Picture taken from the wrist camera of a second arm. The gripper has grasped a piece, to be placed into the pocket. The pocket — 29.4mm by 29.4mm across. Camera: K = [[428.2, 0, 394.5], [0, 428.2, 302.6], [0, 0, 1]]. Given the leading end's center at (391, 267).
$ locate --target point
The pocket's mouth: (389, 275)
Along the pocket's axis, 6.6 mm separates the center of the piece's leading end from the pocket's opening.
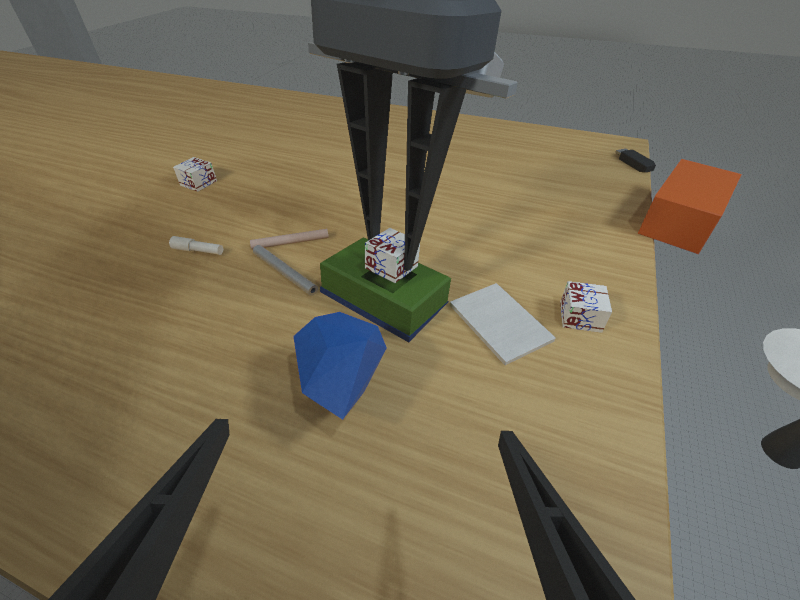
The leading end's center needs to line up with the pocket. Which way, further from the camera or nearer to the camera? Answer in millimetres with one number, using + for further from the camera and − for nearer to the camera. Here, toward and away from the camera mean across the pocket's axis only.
-0.6
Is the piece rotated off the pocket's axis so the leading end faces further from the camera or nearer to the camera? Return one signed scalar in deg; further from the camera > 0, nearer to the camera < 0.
0.0
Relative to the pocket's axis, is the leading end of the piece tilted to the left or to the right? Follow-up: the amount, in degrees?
0.0°
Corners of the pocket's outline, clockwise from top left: (360, 276), (386, 259), (417, 274), (392, 293)
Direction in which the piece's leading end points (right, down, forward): [-0.05, 0.77, 0.64]
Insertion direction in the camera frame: [-0.05, 0.77, 0.64]
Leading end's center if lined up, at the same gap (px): (389, 268)
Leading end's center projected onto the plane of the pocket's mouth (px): (391, 275)
